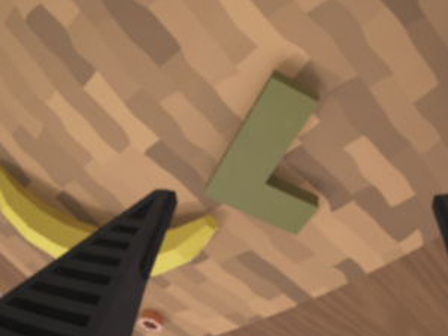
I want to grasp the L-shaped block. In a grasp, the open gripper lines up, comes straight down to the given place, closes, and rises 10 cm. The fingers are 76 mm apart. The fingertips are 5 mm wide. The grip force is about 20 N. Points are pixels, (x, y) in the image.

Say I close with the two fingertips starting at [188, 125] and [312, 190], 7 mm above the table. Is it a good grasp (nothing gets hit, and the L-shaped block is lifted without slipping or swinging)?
Yes.
